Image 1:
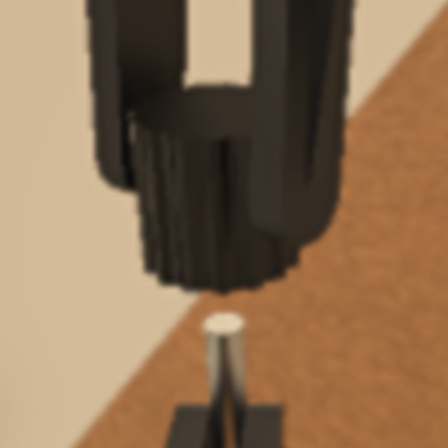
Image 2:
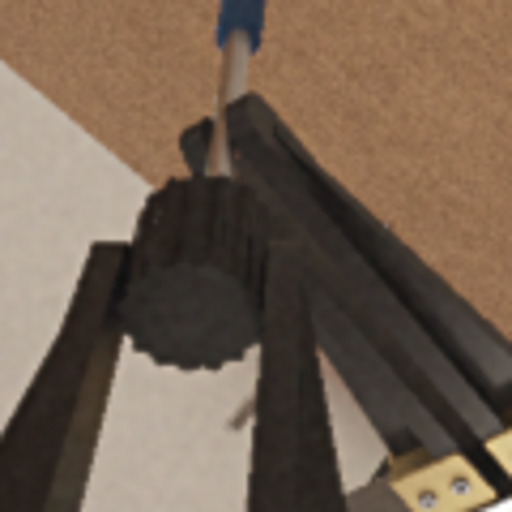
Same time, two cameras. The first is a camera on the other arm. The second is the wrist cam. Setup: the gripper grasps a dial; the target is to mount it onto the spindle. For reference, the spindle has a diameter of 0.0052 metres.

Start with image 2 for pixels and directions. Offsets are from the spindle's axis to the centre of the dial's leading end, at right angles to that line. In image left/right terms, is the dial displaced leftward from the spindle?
Yes

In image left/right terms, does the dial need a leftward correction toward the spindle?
No

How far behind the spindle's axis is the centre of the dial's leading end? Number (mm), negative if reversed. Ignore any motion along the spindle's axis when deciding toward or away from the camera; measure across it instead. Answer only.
-1

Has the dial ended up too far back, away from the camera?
No
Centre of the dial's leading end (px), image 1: [222, 256]
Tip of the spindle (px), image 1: [224, 323]
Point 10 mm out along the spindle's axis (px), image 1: [219, 256]
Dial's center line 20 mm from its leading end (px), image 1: [214, 112]
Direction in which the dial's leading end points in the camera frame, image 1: [0.00, 0.89, 0.46]
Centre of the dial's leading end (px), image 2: [205, 226]
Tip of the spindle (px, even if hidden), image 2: [217, 198]
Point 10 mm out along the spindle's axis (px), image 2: [211, 238]
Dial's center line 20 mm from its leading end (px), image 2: [191, 317]
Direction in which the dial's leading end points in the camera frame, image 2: [-0.01, -0.54, 0.84]
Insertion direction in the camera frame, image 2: [-0.01, -0.55, 0.84]
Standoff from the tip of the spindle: 9 mm
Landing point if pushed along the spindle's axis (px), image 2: [210, 190]
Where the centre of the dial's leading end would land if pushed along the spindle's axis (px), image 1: [226, 316]
